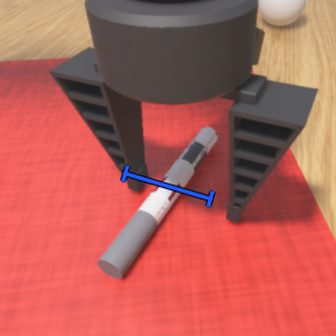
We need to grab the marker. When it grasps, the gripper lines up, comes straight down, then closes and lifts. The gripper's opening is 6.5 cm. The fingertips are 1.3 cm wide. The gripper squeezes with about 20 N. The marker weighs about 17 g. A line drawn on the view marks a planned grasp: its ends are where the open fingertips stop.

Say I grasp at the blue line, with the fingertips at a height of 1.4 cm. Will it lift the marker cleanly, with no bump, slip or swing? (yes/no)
no
